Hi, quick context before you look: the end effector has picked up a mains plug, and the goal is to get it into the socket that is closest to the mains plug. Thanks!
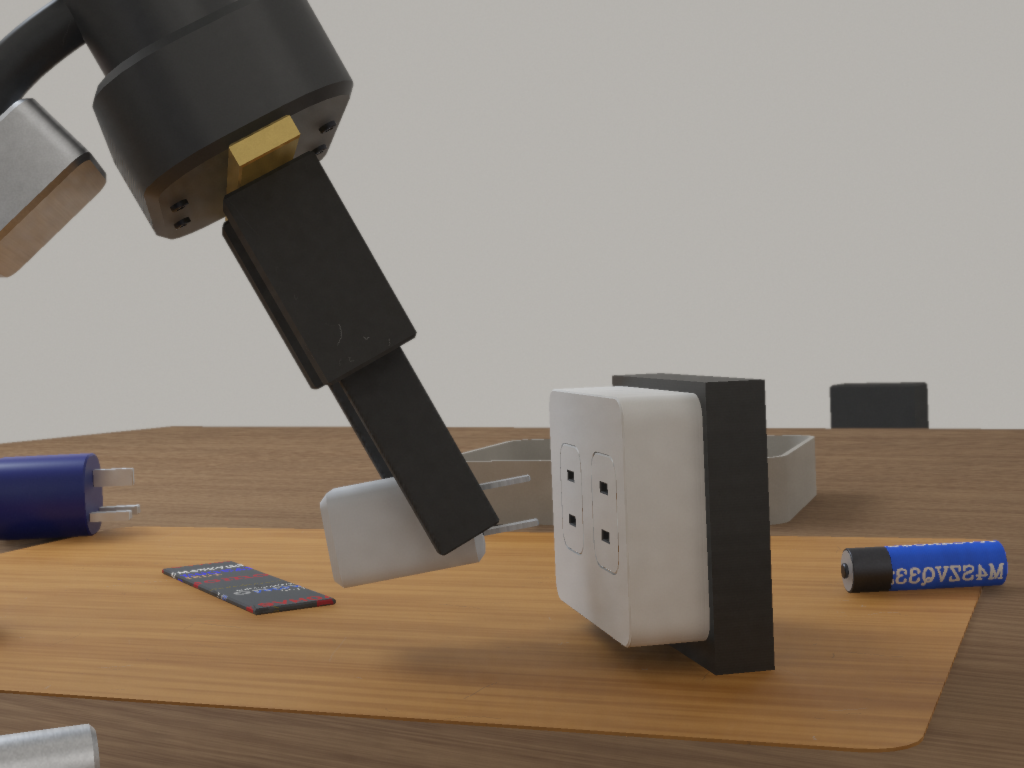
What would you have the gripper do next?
Swing the mains plug's back end 7 degrees up in the image and 11 degrees closer to the camera, pivoting on its leading end. Twist it 3 degrees clockwise, as seen from its back end. Then slide it straight in.
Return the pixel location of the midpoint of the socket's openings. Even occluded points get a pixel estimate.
(571, 498)
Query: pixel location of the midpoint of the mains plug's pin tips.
(534, 499)
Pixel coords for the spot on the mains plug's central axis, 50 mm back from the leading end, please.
(360, 533)
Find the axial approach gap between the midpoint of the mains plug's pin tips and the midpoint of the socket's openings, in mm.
10.9 mm
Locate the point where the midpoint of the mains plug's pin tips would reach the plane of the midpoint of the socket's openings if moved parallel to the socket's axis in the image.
(571, 497)
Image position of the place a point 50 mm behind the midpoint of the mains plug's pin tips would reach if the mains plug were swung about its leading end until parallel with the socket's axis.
(357, 511)
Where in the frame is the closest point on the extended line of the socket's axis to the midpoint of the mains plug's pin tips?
(534, 500)
